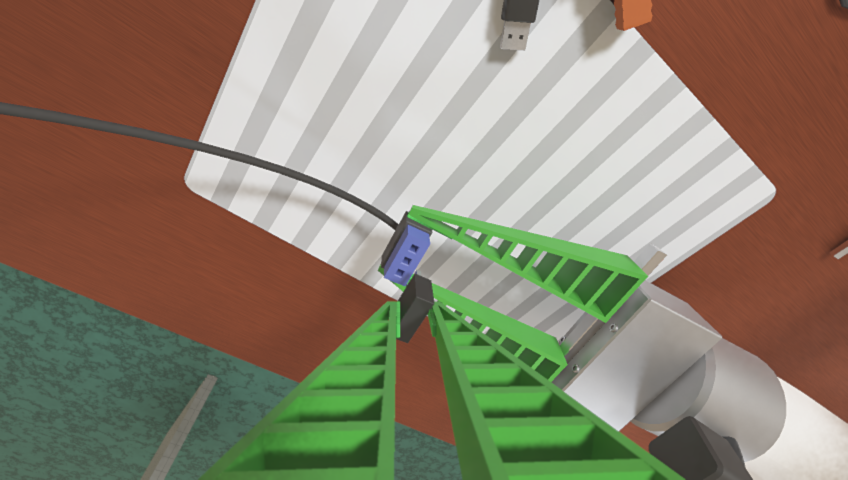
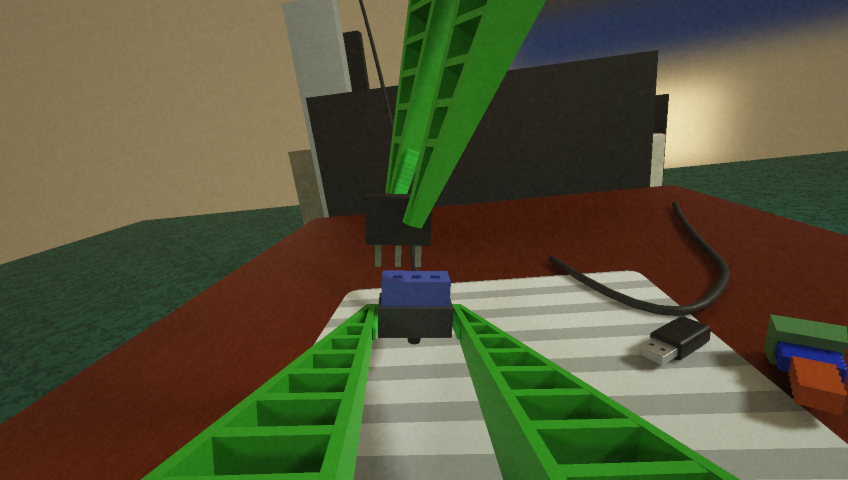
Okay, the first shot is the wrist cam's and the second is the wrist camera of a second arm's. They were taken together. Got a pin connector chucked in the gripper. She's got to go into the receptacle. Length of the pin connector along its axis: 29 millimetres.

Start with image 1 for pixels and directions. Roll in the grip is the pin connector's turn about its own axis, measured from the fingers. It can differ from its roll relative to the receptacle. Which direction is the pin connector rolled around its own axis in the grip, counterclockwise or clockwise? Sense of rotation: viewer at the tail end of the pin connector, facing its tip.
Clockwise
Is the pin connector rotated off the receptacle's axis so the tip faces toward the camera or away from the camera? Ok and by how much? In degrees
0°
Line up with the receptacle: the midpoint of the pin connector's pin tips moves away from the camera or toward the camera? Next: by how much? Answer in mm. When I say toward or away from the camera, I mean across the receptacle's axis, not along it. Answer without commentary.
Toward, 9.4 mm
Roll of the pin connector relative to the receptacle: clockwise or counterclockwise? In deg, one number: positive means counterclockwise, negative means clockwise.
-1
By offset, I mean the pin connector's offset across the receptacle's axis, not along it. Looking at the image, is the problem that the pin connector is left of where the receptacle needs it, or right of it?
It's right of it.
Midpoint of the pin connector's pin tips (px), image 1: (410, 284)
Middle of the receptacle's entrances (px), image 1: (406, 261)
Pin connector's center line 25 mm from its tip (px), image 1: (411, 315)
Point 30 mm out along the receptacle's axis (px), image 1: (408, 296)
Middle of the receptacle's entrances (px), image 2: (415, 276)
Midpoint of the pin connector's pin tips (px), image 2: (398, 265)
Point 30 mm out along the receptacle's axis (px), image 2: (417, 207)
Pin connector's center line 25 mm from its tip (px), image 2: (398, 205)
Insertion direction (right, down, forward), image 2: [-0.03, 0.96, 0.28]
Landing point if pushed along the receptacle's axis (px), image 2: (397, 281)
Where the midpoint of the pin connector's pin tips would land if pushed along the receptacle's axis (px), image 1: (409, 276)
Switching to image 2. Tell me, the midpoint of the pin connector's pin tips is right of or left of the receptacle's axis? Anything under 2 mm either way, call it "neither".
Left
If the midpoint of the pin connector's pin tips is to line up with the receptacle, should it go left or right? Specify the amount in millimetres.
Right, 7.5 mm
